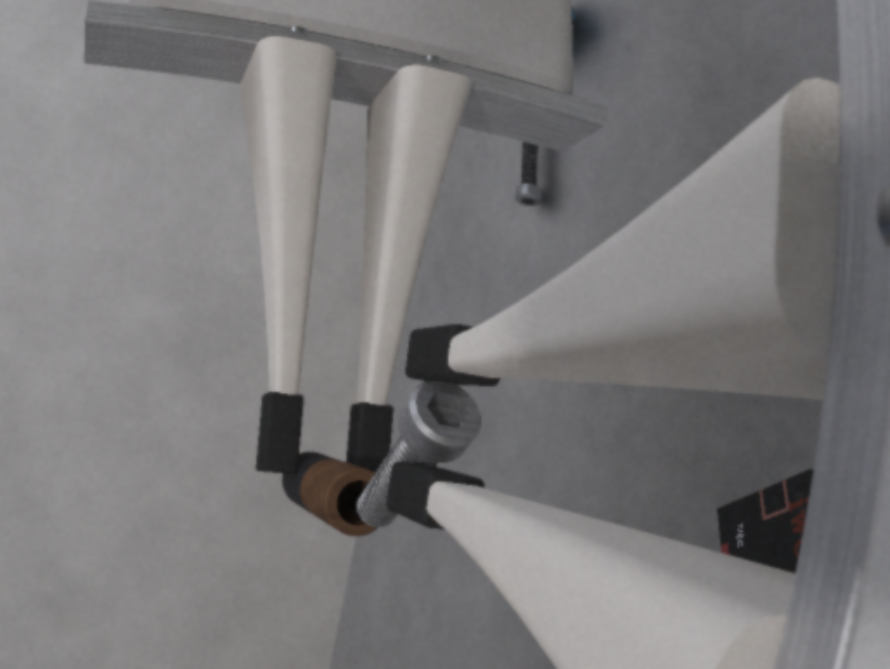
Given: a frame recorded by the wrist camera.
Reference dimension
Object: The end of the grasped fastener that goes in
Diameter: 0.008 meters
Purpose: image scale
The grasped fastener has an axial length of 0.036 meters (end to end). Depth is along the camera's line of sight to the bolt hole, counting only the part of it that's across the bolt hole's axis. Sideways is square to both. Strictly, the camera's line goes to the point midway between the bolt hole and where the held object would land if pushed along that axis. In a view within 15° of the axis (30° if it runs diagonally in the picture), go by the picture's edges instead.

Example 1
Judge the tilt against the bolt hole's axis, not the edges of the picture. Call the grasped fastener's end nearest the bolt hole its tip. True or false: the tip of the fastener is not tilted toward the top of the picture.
True
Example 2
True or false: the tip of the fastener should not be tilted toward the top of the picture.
False
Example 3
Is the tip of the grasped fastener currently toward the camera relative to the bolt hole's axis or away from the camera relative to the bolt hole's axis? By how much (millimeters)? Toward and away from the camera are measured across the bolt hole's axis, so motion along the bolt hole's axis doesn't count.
1 mm away
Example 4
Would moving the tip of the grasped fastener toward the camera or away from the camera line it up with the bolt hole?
Toward
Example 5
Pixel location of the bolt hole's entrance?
[358, 503]
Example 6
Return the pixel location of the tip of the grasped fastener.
[375, 509]
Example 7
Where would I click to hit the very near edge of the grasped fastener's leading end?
[357, 503]
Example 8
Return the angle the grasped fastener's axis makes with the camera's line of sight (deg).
33
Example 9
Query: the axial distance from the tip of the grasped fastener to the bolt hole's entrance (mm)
7
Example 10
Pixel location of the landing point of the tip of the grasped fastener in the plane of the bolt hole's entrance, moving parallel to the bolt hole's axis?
[364, 504]
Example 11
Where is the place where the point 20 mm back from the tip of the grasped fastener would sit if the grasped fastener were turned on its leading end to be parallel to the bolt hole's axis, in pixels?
[411, 526]
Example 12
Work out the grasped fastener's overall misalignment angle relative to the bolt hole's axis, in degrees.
34
